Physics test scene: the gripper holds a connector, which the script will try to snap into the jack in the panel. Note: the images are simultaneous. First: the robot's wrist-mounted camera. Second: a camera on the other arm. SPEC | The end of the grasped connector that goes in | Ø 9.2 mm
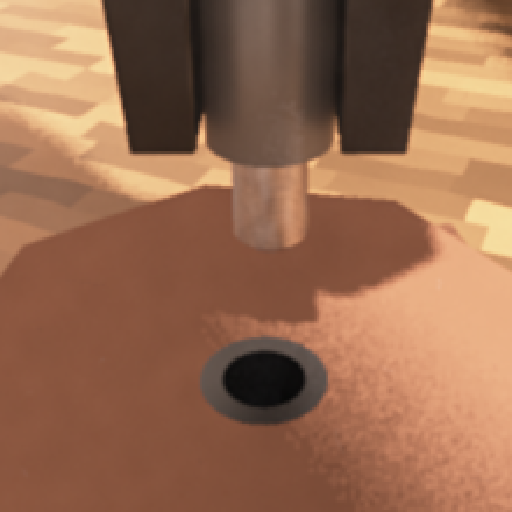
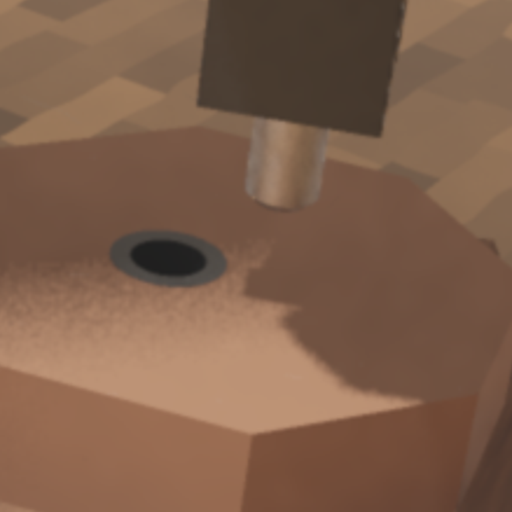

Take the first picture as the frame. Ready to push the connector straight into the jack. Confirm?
Not yet. Move the connector 0.9 mm to the left and 12.9 mm toward the viewer. Then push it straight in.
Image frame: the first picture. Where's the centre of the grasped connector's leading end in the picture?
(270, 237)
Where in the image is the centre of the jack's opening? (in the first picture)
(264, 378)
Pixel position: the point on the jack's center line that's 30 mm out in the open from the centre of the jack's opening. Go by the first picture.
(262, 149)
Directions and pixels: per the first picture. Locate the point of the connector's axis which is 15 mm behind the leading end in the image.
(269, 128)
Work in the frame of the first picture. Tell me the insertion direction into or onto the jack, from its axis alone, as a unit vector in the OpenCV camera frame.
[0.00, 0.89, 0.45]
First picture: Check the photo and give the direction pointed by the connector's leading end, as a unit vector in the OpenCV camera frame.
[0.00, 0.89, 0.45]
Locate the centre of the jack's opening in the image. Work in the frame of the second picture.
(168, 258)
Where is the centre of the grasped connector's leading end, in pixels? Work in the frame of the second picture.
(280, 200)
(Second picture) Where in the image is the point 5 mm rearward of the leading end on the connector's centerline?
(285, 163)
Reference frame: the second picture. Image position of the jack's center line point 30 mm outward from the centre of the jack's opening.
(195, 38)
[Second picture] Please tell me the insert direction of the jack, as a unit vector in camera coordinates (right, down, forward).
[-0.13, 0.86, 0.49]
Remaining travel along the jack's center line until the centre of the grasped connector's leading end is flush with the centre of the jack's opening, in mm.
11.0 mm
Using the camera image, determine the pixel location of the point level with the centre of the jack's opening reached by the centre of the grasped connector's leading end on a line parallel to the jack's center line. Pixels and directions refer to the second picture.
(268, 278)
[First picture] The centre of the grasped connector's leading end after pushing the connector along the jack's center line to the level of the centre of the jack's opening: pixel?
(271, 309)
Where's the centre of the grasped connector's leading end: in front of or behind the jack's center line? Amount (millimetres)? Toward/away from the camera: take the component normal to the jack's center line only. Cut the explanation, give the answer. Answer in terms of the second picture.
1.7 mm in front
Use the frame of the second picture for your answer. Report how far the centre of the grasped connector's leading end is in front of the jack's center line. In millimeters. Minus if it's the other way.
+1.7
